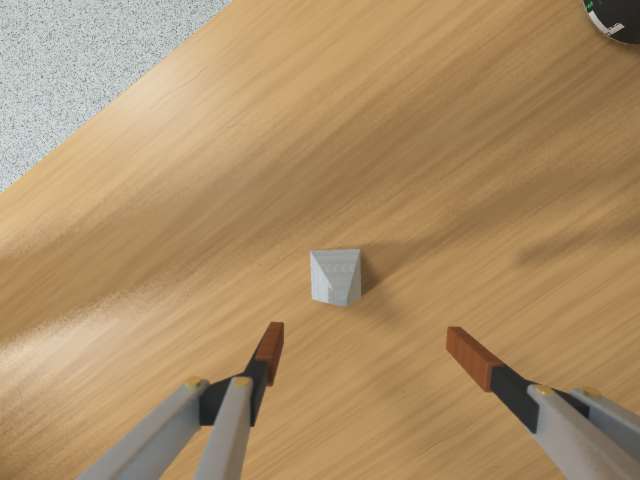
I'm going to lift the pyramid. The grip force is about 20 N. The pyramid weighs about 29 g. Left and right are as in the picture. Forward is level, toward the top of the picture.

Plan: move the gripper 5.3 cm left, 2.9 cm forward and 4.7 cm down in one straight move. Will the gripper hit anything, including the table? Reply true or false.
true

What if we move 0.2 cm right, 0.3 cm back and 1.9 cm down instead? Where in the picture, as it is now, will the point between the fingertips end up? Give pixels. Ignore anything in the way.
(363, 325)

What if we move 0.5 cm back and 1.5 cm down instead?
(360, 331)

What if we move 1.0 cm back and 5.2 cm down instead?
(352, 315)

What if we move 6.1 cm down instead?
(351, 297)
